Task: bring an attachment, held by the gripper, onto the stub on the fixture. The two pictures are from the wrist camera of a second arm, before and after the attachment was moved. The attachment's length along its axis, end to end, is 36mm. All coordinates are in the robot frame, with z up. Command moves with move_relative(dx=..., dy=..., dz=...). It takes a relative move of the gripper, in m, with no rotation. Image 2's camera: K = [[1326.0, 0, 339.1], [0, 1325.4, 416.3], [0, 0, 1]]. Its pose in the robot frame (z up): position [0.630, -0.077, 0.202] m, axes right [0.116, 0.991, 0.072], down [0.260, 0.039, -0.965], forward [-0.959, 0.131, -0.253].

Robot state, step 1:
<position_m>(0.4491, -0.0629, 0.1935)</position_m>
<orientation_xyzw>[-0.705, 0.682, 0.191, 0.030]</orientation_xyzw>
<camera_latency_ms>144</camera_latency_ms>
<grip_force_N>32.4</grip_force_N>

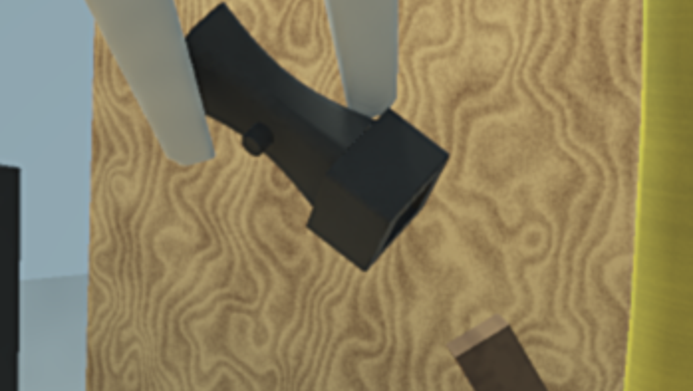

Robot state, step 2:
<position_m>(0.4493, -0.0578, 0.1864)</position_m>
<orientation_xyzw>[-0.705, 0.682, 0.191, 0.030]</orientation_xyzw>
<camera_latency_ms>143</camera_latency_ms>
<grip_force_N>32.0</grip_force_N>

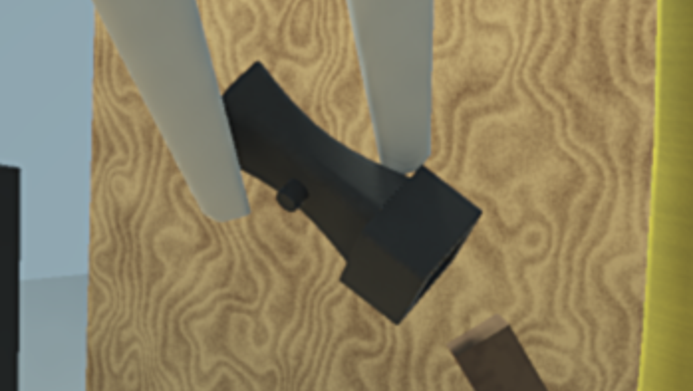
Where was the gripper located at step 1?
(0.4491, -0.0629, 0.1935)
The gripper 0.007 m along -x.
move_relative(dx=-0.0070, dy=0.0000, dz=0.0000)
